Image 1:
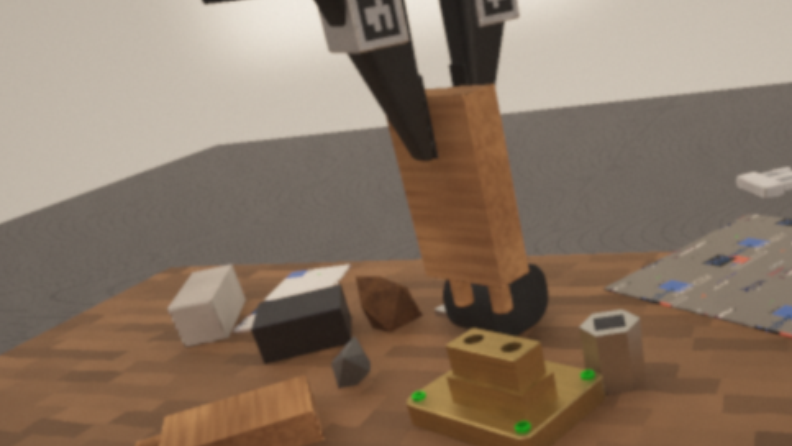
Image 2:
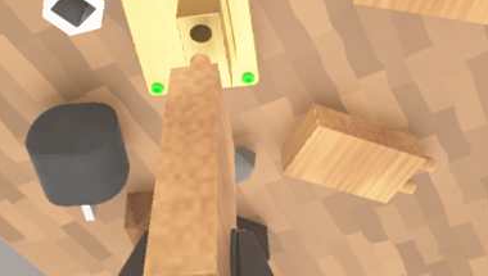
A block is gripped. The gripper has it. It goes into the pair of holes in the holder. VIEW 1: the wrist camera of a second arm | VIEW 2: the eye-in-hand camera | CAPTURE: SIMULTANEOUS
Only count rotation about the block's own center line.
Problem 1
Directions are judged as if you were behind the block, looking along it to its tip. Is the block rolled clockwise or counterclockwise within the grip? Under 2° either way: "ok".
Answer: Counterclockwise
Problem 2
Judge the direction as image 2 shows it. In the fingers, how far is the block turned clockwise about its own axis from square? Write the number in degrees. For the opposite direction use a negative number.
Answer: -8
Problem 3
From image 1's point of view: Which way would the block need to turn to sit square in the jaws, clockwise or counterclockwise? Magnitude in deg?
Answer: Clockwise, 8°
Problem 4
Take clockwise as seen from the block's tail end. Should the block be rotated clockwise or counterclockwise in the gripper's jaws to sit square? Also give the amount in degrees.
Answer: Clockwise, 8°
